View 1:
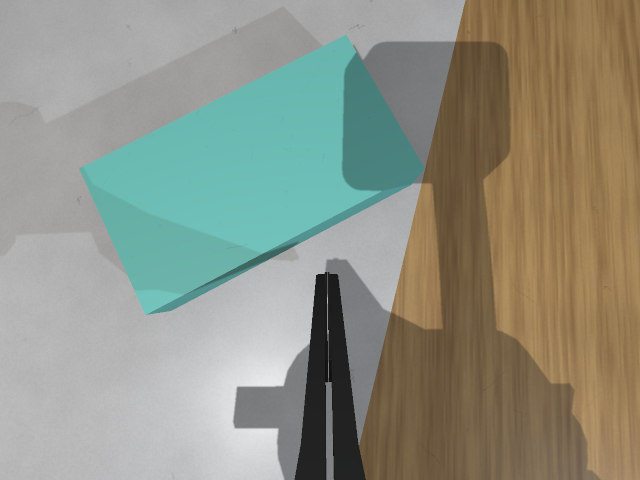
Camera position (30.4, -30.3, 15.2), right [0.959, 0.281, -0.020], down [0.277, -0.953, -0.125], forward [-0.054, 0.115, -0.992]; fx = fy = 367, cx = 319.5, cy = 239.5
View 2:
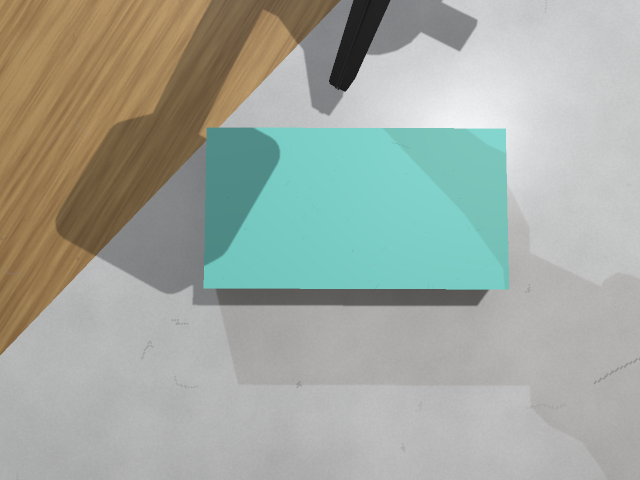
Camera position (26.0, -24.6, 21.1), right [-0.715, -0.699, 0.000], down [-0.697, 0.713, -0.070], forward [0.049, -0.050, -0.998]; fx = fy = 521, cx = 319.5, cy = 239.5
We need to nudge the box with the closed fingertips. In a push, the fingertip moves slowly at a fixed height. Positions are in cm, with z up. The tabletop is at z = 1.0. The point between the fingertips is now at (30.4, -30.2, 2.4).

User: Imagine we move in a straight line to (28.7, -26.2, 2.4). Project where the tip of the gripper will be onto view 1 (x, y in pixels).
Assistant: (312, 161)

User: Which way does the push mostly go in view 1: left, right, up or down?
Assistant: up

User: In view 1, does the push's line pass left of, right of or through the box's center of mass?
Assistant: Right of it

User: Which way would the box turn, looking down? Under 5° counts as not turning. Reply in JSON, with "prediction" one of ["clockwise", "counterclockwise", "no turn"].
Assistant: {"prediction": "counterclockwise"}
